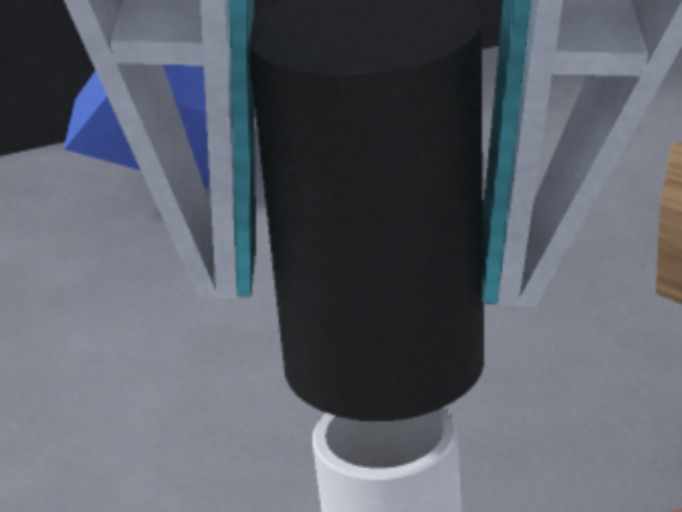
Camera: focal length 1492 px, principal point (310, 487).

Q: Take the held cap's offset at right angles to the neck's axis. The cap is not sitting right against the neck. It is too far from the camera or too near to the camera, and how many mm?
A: Too far from the camera, by 4.5 mm.
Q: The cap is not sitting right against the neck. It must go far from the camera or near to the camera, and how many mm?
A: Near to the camera, by 4.5 mm.
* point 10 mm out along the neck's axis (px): (374, 326)
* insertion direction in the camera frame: [0.11, 0.77, 0.63]
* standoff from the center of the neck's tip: 3.4 mm
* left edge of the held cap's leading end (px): (284, 371)
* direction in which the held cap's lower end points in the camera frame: [0.08, 0.77, 0.63]
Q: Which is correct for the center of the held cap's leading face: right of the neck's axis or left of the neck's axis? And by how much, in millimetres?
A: right, 0.5 mm
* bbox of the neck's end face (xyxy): [312, 389, 456, 476]
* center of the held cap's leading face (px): (384, 364)
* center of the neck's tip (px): (384, 431)
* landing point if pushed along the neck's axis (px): (387, 398)
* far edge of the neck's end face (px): (380, 389)
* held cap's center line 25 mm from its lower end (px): (366, 69)
